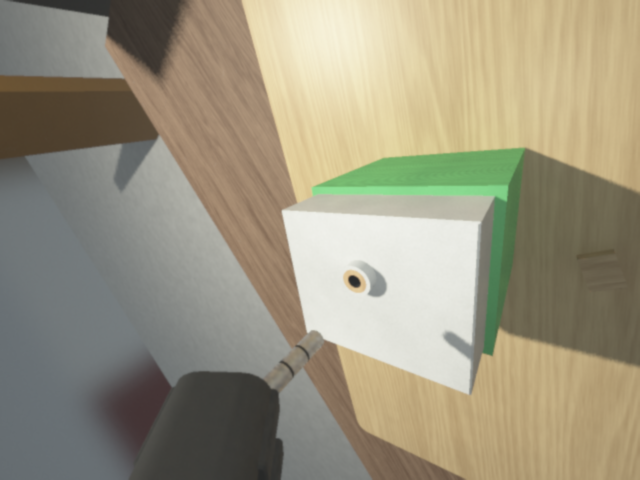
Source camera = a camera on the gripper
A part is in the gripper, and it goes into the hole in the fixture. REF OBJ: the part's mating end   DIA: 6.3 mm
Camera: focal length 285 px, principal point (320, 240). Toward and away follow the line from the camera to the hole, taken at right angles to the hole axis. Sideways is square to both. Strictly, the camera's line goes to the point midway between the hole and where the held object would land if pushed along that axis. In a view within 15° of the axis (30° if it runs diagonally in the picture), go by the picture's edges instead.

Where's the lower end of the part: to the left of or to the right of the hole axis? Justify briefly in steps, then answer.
Leading end at (318, 335), hole at (354, 281)
Gap along the axis ≈ 34.9 mm
Pushed straight in, it lands at (365, 286)
Its miss has a component of 10.9 px to the right
Scale that way ≈ 2.31 px/mm
Offset = 10.9 / 2.31 = 4.7 mm
Answer: Right
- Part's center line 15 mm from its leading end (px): (289, 365)
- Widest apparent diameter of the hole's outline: 15 px
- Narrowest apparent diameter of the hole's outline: 11 px
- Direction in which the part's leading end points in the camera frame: [0.58, -0.38, 0.72]
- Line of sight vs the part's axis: 56 deg
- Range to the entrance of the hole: 12.9 cm
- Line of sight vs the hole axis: 44 deg
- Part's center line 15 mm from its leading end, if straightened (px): (289, 365)
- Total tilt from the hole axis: 0 deg
